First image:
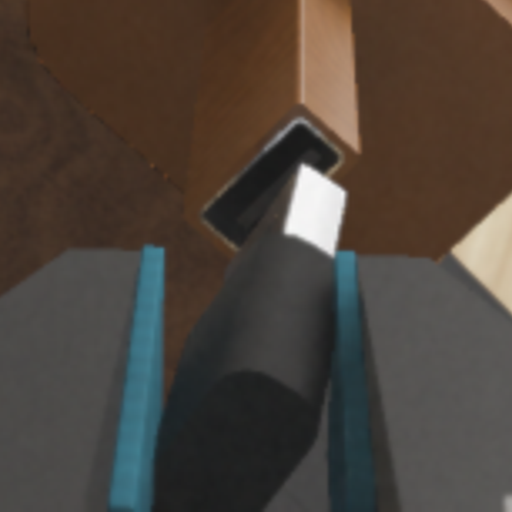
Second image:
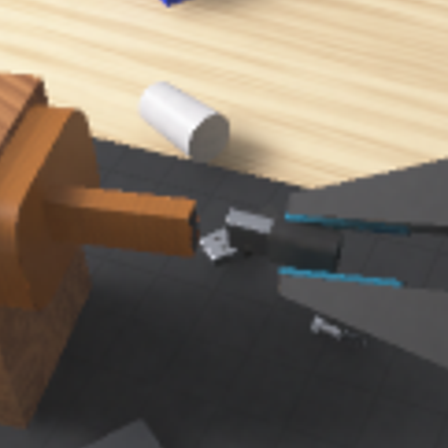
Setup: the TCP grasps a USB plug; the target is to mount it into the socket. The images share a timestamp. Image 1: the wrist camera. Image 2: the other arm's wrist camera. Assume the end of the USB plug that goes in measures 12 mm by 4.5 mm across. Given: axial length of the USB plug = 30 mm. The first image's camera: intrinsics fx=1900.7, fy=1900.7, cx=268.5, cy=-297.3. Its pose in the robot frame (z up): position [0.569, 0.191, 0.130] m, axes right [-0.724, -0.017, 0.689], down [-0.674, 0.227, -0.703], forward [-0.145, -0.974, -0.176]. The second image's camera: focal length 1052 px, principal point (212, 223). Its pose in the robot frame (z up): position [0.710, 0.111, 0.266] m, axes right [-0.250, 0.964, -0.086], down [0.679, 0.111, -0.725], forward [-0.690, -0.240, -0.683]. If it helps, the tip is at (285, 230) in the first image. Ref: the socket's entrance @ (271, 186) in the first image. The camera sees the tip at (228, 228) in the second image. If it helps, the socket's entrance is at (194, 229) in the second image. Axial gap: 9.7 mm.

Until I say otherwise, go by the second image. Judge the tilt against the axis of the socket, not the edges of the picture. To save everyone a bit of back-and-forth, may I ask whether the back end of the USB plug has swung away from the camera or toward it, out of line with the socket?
Away
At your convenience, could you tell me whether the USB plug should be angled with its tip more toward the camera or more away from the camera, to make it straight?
Away
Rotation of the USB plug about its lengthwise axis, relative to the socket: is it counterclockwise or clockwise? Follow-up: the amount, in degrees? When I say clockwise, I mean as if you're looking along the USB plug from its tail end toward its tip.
Counterclockwise, 11.6°
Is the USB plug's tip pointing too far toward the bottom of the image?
No
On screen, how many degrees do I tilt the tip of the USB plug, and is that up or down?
7.1°, down
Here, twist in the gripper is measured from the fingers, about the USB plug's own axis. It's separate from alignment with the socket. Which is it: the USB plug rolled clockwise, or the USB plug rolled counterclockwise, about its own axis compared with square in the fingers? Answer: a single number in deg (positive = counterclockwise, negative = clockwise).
-30.4
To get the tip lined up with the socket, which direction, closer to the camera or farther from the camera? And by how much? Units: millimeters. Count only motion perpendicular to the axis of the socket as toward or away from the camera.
Farther, 1.1 mm
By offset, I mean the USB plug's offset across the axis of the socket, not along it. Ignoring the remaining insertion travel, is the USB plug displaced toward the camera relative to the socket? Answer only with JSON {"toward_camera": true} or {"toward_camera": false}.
{"toward_camera": true}
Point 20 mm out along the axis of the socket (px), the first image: (267, 309)
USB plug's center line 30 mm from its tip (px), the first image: (227, 463)
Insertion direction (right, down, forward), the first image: [0.02, -0.23, 0.97]
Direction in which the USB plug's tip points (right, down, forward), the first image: [0.14, -0.26, 0.96]
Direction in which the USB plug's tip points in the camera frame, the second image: [-0.95, -0.23, 0.21]
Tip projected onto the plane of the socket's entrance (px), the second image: (193, 224)
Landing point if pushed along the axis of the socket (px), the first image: (286, 174)
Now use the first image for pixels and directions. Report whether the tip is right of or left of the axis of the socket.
Right
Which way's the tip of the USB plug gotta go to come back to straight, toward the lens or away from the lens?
Away
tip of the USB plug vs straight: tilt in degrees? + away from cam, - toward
-2.1°
